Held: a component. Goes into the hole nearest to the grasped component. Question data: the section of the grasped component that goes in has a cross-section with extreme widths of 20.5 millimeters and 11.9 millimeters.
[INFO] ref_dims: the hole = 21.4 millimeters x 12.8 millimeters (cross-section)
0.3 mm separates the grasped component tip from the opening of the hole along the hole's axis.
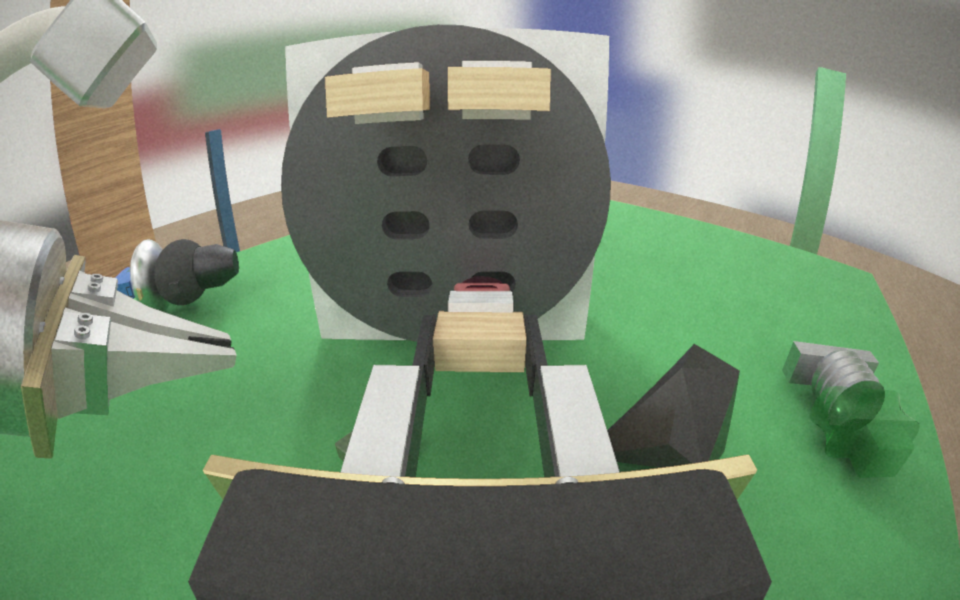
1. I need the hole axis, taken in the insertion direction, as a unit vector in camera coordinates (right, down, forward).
[0.00, -0.46, 0.89]
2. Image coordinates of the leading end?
(482, 282)
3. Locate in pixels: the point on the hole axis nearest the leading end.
(492, 284)
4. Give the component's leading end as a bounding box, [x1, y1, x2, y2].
[470, 276, 494, 289]
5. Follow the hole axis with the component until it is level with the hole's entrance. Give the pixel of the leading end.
(482, 282)
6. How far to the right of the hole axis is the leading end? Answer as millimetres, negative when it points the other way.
-4.7
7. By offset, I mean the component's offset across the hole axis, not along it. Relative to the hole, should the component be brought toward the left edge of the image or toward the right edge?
It should be brought toward the right edge.
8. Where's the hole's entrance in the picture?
(492, 284)
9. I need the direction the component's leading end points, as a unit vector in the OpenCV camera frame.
[0.02, -0.46, 0.89]
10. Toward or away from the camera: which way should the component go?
Away from the camera
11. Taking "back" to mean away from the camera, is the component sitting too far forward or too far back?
too far forward
